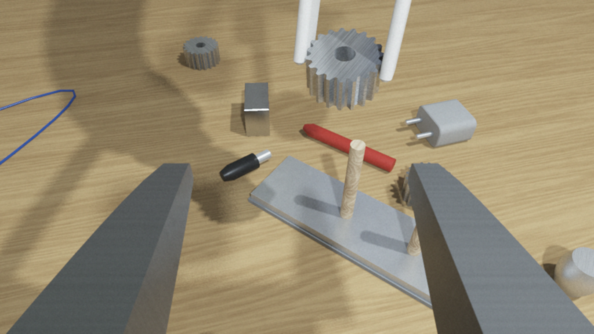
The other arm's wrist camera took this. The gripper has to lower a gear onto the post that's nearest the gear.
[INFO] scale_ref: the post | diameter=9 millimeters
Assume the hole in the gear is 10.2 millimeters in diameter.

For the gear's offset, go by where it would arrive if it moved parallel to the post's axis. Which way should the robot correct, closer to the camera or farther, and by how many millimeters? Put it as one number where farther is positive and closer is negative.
+7.3 mm

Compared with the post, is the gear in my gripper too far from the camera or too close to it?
It's too close to the camera.

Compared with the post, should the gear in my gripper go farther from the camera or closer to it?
It should go farther from the camera.

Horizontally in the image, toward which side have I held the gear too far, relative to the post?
The left.

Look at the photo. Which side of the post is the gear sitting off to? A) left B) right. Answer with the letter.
A

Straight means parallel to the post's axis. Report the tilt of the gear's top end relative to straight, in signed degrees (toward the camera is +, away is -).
+11°
